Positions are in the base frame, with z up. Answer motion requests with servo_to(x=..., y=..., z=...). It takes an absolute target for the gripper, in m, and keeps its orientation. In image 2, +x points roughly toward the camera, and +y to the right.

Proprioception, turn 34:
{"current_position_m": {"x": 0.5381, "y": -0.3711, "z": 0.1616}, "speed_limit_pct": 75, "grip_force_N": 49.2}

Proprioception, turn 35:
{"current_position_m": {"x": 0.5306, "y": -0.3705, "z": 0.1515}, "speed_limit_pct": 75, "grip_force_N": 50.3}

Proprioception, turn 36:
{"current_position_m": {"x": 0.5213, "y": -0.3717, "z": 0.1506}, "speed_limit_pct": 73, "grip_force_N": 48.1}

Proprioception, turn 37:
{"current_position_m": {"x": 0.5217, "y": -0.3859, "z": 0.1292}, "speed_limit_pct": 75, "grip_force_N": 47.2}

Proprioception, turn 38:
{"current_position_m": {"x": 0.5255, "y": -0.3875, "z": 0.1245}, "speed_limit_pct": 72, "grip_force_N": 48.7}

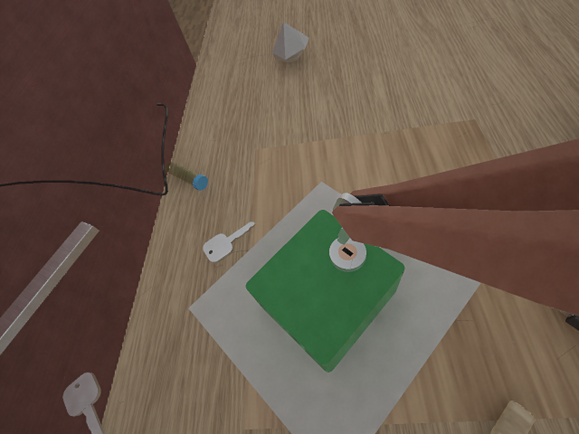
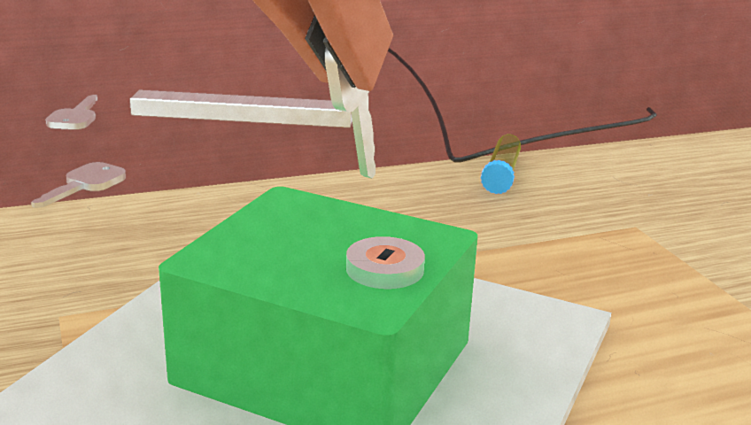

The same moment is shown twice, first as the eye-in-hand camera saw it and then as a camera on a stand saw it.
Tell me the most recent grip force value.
48.7 N

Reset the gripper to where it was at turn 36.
servo_to(x=0.5213, y=-0.3717, z=0.1506)

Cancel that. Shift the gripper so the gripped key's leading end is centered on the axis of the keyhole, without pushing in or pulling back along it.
servo_to(x=0.5284, y=-0.3814, z=0.1245)

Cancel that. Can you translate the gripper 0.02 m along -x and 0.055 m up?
servo_to(x=0.5055, y=-0.3875, z=0.1795)
